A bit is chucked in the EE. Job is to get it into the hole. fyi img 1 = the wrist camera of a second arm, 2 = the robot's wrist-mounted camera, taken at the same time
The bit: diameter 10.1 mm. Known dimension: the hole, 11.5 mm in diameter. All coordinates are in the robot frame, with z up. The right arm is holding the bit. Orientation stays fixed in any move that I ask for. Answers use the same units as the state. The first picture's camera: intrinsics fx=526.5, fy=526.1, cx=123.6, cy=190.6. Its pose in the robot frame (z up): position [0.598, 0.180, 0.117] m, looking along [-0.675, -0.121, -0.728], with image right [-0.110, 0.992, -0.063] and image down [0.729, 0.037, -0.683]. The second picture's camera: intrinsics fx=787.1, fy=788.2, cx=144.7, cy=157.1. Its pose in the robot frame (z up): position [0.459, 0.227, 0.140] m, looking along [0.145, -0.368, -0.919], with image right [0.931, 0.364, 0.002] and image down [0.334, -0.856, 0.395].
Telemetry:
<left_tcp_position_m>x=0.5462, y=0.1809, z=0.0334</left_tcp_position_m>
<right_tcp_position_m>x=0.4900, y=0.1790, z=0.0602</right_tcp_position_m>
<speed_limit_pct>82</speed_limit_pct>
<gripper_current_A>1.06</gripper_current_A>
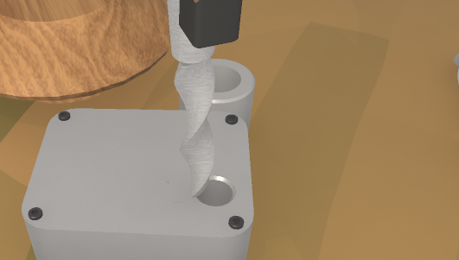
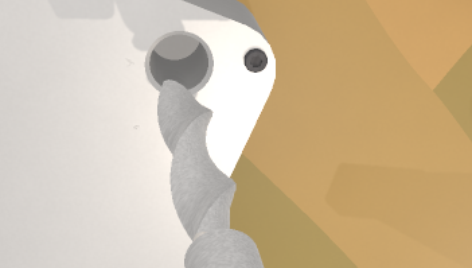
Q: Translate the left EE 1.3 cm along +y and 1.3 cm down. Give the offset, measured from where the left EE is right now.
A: x=0.0000, y=0.0130, z=-0.0130
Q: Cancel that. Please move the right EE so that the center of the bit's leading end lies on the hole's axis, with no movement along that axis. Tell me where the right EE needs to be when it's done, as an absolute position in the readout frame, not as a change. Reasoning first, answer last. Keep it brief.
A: Now at x=0.4900, y=0.1790, z=0.0602
Move by x=-0.0022, y=0.0051, z=0.0000
x: 0.4900 - 0.0022 = 0.4878
y: 0.1790 + 0.0051 = 0.1841
z: 0.0602 + 0.0000 = 0.0602
Answer: x=0.4878, y=0.1841, z=0.0602
